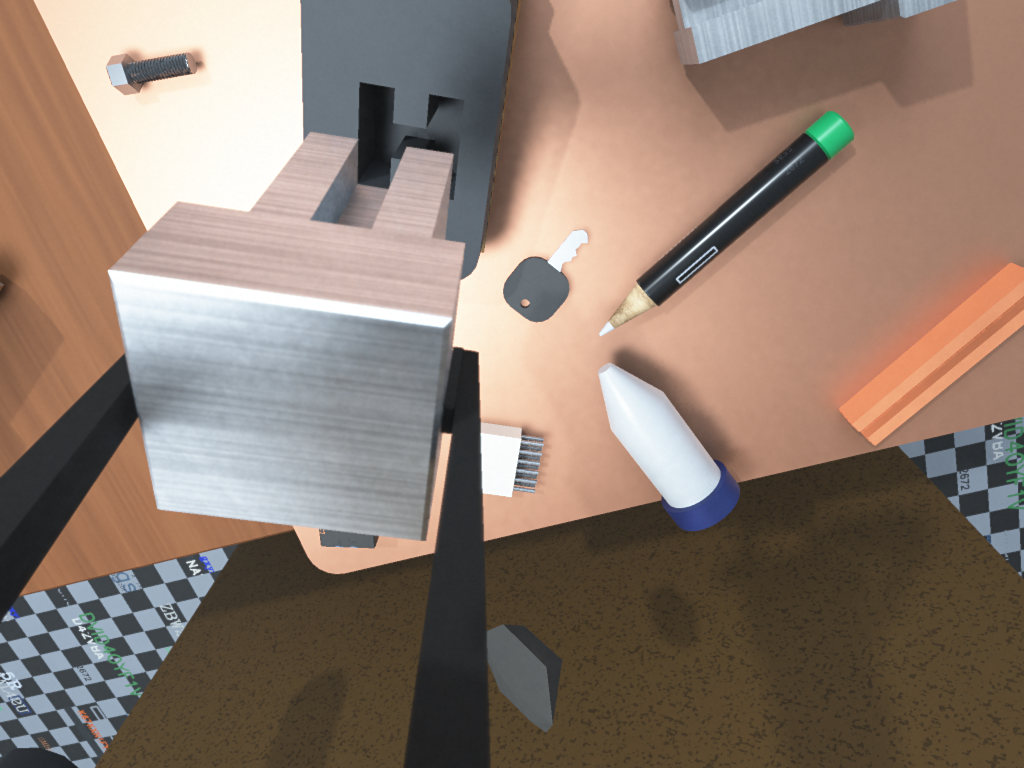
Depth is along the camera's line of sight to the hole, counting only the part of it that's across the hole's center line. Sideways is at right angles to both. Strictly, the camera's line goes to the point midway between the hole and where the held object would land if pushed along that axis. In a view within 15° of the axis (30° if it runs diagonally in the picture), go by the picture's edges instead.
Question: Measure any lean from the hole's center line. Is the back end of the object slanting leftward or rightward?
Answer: It slants rightward.
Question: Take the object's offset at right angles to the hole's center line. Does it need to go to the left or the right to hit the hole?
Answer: left
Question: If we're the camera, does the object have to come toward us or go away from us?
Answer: away from us
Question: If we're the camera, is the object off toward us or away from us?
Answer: toward us
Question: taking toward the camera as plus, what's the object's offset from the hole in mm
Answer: +9 mm
